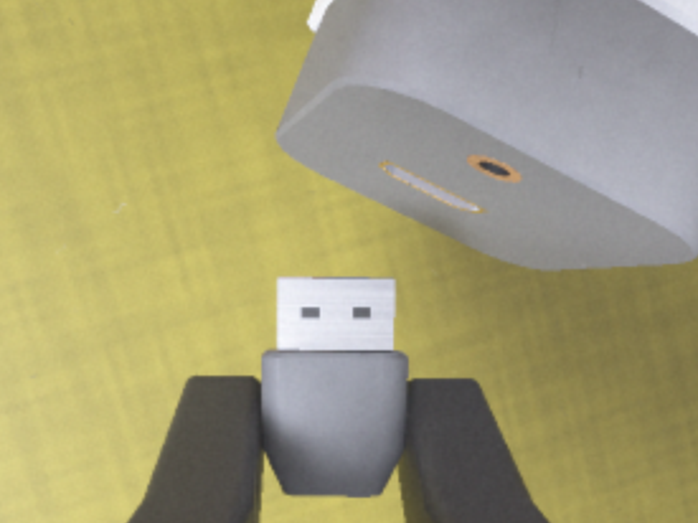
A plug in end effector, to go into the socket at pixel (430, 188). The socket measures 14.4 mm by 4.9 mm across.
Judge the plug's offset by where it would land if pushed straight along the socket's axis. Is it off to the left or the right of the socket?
left
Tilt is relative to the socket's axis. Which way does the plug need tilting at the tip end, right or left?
Right
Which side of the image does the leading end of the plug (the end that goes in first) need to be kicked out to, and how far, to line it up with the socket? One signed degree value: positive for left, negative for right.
-21°
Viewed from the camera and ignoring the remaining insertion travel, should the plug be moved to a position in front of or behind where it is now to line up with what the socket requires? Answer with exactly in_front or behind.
behind
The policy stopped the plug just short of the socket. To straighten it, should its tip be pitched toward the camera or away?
Its tip should be pitched away from the camera.
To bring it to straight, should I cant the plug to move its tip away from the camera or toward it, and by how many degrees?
Tip away from the camera, 6°
